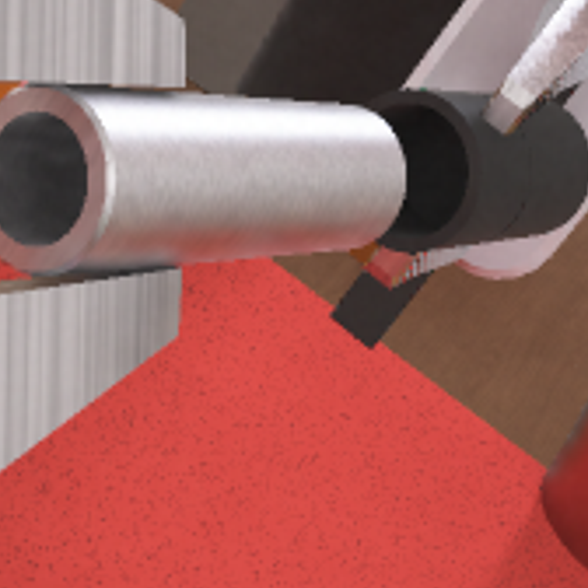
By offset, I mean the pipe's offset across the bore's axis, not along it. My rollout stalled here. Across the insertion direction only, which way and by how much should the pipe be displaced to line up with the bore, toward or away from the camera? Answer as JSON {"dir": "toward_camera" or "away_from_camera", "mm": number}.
{"dir": "away_from_camera", "mm": 4}
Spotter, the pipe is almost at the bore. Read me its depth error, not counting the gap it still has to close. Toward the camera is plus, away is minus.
+4 mm
